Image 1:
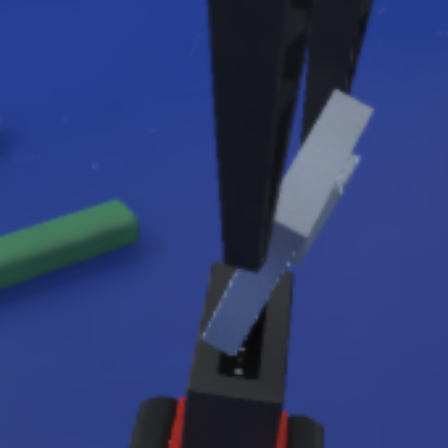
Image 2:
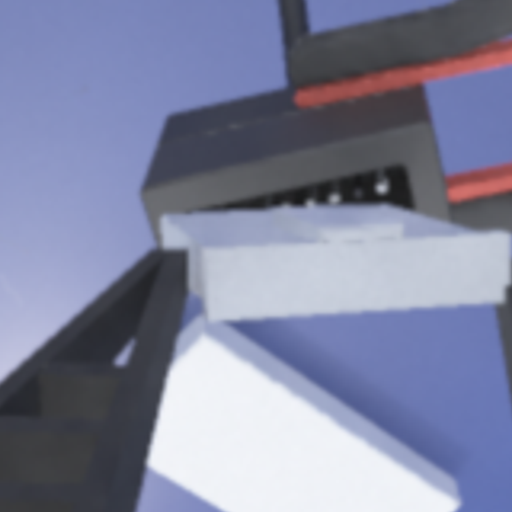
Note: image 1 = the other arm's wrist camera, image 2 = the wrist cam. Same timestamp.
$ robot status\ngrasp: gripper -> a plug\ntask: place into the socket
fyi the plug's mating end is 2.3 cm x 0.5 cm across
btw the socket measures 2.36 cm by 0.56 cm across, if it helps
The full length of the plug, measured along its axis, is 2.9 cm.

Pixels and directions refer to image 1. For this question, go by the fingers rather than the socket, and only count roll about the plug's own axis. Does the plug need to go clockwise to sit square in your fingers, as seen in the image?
Yes
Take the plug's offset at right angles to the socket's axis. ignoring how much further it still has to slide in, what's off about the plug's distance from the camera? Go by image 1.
it's too far
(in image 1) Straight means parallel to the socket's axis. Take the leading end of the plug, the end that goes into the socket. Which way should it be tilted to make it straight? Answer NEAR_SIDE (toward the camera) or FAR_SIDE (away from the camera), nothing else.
NEAR_SIDE
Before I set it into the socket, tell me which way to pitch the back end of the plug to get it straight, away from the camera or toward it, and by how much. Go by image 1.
Away from the camera by 19°
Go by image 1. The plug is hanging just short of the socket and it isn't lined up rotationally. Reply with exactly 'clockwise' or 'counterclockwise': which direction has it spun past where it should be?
clockwise
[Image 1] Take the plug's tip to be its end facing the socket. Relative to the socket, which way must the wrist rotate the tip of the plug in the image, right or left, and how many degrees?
Right, 12 degrees
